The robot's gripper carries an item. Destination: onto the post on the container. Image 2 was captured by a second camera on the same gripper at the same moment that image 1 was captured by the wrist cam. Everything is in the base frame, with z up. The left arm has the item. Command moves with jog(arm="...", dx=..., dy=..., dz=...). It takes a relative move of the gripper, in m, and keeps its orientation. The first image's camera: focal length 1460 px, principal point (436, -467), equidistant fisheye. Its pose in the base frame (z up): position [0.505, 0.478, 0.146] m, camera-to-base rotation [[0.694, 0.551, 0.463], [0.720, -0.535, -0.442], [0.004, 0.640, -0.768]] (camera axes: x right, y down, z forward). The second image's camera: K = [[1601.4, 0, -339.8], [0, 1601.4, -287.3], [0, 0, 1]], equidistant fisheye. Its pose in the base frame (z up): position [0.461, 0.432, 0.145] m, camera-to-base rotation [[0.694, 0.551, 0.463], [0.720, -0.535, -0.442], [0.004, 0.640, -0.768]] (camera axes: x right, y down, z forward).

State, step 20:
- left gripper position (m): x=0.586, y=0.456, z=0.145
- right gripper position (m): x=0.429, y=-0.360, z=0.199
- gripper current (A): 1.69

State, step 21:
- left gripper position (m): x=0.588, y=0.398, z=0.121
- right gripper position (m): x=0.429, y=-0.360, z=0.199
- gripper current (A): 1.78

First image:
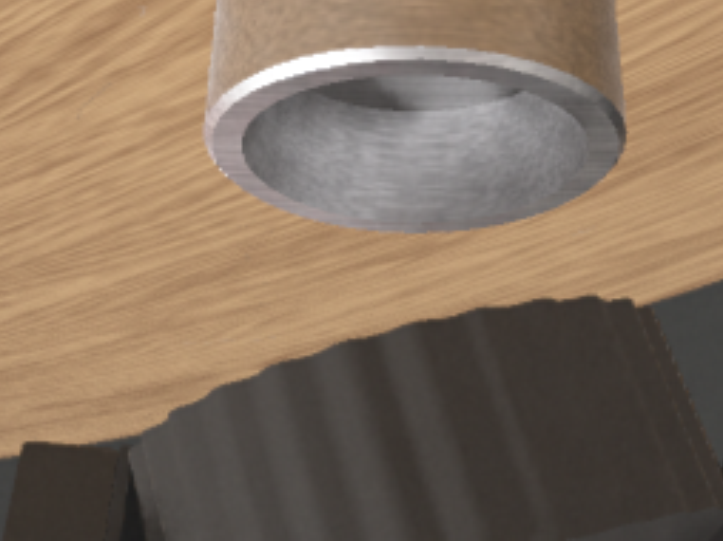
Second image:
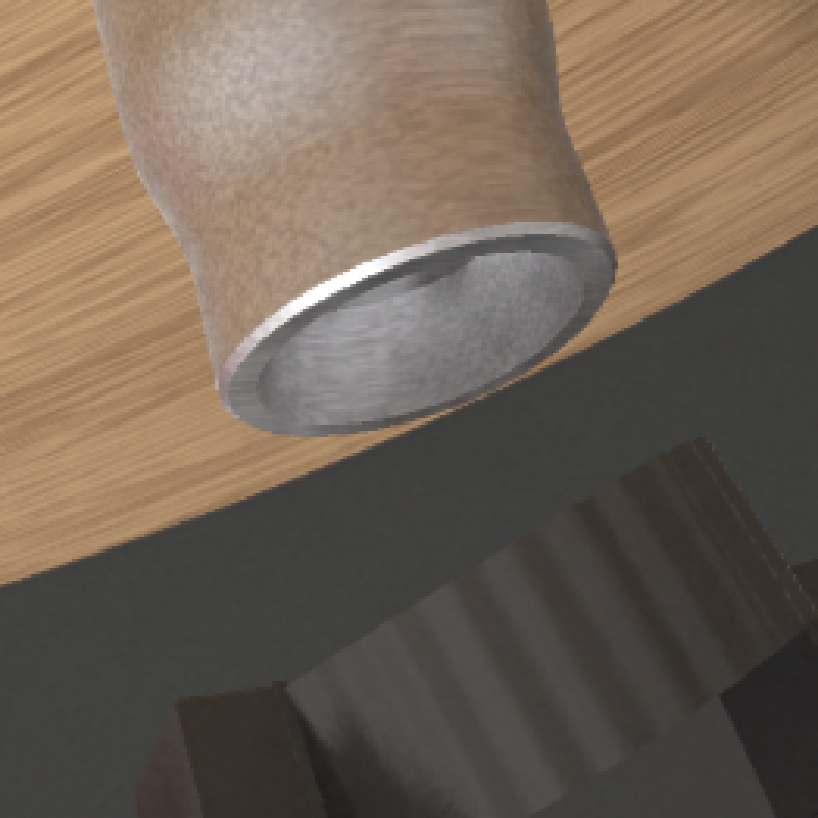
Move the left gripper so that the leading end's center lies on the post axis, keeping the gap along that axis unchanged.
jog(arm="left", dx=0.001, dy=0.001, dz=0.000)
